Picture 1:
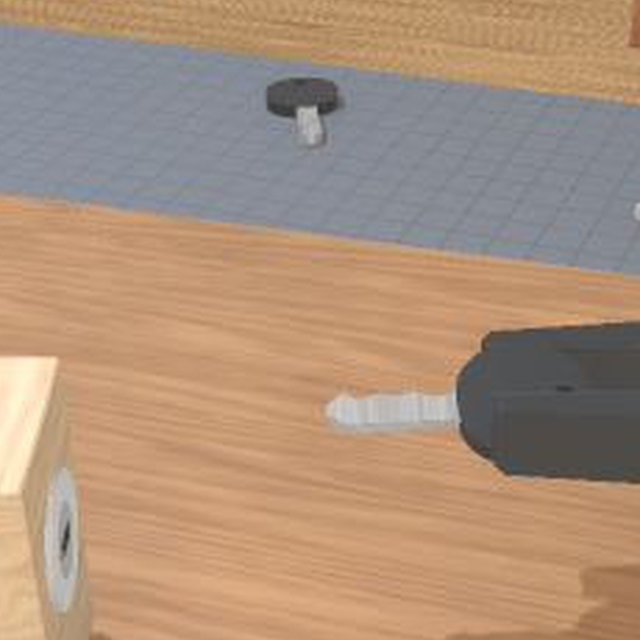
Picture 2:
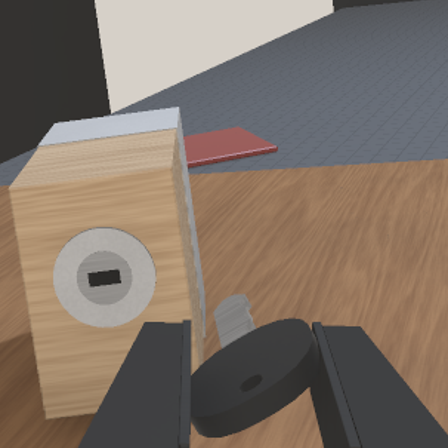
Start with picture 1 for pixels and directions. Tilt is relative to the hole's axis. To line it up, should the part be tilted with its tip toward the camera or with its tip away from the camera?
Tilt it 2.7° with its tip away from the camera.
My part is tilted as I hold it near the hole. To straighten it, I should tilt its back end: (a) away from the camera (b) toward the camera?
b
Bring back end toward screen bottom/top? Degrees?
Toward screen bottom, 2.6°
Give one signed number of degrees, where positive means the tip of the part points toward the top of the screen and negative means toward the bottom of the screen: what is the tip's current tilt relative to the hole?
-2.6
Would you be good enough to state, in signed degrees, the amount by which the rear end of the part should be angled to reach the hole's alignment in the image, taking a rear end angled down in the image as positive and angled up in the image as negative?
+2.6°
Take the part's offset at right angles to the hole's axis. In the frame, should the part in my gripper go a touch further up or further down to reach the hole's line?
down
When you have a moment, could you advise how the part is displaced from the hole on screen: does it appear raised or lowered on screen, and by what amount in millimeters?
Raised, 20.9 mm
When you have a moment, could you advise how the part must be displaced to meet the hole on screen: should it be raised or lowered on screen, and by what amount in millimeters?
Lowered, 20.9 mm
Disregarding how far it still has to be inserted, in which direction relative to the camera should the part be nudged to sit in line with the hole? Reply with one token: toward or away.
toward
